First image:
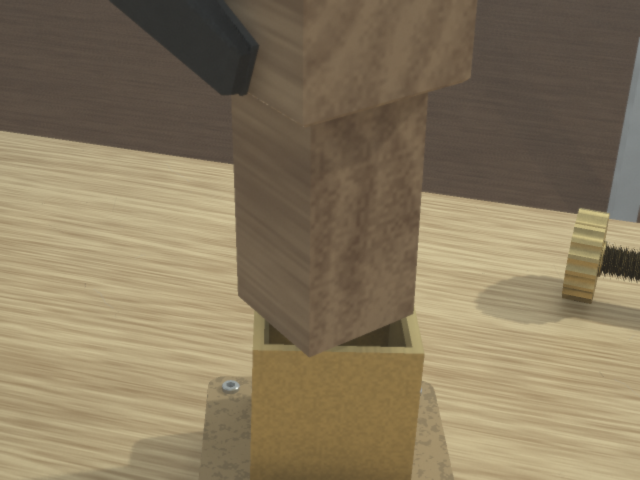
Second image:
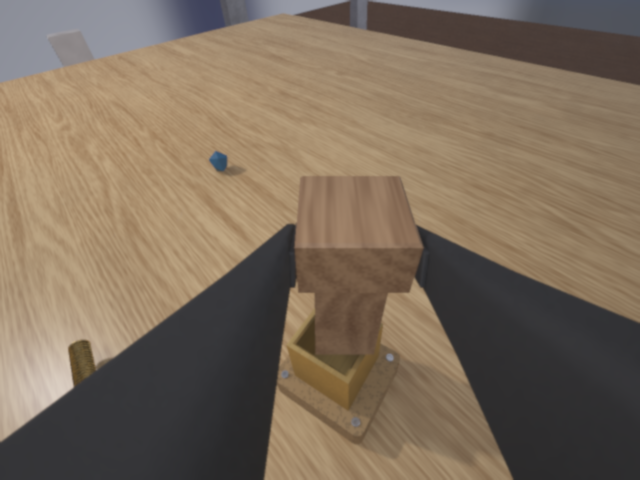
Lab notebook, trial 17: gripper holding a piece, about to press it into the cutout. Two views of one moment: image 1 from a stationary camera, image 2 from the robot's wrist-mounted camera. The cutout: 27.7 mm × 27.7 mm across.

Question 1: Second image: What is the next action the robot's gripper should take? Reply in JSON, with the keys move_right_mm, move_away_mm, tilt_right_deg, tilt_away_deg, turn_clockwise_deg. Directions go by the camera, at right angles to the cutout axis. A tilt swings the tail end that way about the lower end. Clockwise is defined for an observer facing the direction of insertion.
{"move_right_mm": -3.8, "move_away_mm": -1.3, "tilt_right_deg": -4, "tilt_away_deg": -2, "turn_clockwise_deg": 34}

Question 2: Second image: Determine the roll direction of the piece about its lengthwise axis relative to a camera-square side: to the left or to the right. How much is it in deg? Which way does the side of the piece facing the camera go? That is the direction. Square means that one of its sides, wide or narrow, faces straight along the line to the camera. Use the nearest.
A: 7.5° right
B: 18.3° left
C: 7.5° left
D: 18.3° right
A

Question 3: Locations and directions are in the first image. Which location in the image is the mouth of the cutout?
(335,307)

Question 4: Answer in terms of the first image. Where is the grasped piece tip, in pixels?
(324,304)

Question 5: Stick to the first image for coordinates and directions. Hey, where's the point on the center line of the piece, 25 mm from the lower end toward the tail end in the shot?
(326,199)

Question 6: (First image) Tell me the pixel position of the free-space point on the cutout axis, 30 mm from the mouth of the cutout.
(342,178)

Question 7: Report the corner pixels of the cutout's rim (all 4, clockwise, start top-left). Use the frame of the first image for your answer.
(270,274), (394,277), (407,344), (268,341)

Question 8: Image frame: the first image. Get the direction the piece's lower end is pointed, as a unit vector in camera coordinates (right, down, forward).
[-0.01, 0.86, 0.51]

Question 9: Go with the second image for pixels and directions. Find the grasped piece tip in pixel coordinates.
(343,328)

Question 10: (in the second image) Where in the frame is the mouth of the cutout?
(335,334)

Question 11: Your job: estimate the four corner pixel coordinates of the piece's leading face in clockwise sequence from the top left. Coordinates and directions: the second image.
(316,306), (367,306), (373,354), (315,354)

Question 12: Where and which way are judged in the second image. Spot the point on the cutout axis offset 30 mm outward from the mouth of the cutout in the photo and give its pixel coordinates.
(333,298)

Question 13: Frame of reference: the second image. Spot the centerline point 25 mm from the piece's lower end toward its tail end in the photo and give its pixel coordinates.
(346,297)

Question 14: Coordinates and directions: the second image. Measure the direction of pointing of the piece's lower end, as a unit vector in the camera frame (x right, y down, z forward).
[0.00, 0.72, 0.69]

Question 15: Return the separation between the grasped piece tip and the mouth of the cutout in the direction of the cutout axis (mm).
2.5 mm

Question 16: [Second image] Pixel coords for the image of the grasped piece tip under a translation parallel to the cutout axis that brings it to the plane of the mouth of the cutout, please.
(343,331)

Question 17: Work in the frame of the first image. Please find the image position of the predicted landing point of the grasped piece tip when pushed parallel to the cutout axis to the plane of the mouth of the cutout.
(324,315)
